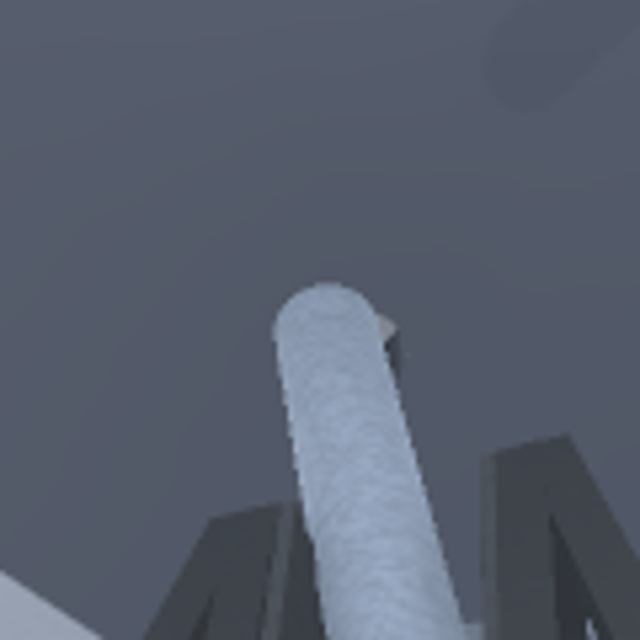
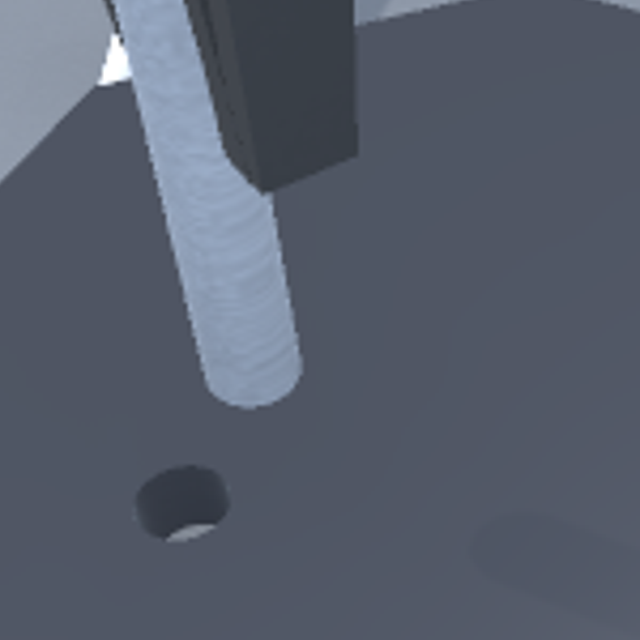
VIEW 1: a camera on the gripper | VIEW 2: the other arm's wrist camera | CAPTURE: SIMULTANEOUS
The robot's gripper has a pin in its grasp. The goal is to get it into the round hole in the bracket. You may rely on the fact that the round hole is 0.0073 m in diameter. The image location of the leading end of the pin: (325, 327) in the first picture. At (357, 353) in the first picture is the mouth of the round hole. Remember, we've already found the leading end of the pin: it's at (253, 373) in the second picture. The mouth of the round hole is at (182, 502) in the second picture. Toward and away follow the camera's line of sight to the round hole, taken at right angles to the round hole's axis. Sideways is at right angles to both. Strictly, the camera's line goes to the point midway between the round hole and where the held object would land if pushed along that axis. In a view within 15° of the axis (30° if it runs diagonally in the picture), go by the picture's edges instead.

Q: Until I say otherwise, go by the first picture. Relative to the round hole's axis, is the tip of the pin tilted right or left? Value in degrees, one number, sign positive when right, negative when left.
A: -5
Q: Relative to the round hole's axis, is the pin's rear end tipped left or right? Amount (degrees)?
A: Right, 5 deg
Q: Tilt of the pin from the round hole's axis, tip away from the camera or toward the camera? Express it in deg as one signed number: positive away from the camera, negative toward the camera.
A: 1
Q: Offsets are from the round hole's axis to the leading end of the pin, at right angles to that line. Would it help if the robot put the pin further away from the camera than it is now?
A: Yes
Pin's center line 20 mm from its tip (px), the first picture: (359, 480)
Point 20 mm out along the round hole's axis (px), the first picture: (365, 501)
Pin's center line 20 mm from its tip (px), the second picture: (213, 184)
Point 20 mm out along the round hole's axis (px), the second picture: (127, 315)
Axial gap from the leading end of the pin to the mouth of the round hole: 9.4 mm
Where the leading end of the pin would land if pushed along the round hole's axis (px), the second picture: (273, 457)
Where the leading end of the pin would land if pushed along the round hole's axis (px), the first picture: (323, 266)
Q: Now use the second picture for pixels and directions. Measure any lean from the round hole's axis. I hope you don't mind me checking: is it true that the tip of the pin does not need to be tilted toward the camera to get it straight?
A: No
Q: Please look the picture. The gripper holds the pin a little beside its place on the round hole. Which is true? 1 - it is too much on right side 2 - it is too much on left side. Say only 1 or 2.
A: 1
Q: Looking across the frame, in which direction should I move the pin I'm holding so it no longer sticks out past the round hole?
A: To the left.
